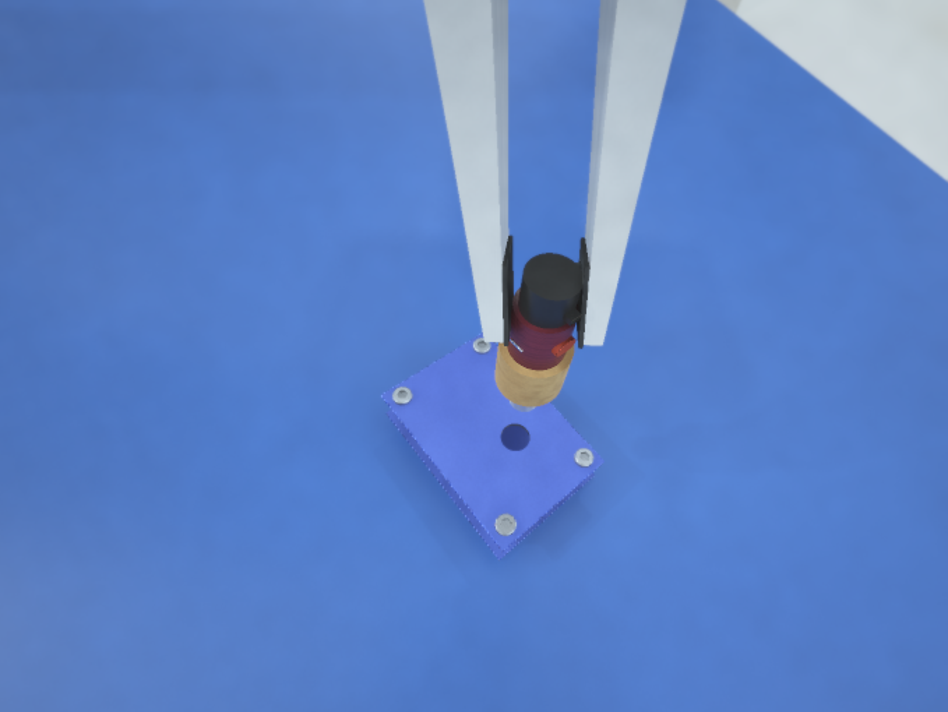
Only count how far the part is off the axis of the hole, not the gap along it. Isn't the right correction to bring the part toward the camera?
Yes
